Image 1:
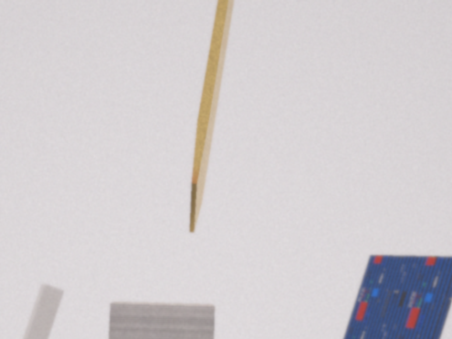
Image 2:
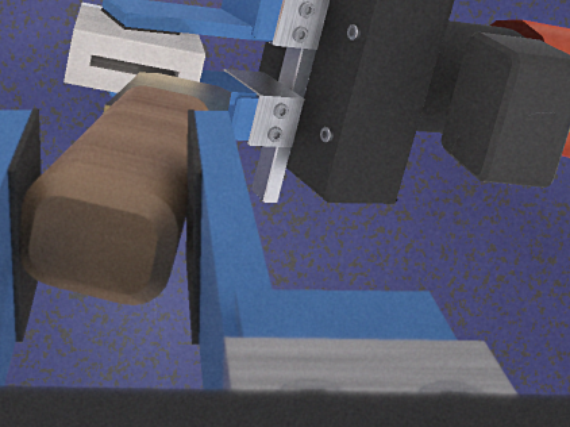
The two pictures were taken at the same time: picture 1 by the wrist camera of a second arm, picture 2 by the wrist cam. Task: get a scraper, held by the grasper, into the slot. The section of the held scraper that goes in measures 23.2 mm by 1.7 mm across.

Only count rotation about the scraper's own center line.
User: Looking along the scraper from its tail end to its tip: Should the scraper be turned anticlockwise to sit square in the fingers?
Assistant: yes
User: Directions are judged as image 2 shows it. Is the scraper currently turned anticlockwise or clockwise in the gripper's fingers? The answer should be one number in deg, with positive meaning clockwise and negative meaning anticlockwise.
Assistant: 11
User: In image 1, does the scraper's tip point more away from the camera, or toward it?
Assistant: toward
